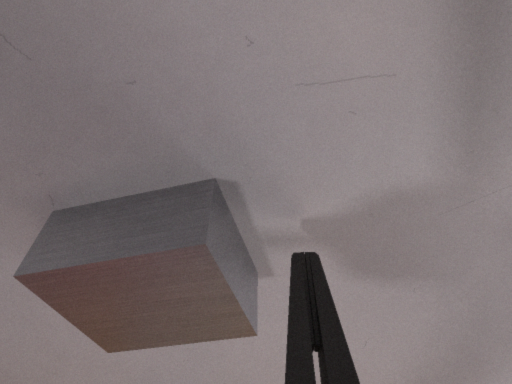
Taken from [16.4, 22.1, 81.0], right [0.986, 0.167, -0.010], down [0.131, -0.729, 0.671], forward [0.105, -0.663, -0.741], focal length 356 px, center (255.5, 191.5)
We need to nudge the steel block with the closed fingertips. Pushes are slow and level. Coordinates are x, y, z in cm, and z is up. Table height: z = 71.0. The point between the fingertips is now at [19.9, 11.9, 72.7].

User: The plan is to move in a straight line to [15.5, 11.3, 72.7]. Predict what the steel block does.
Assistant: It slides, and turns counterclockwise by about 15° (seen from above).
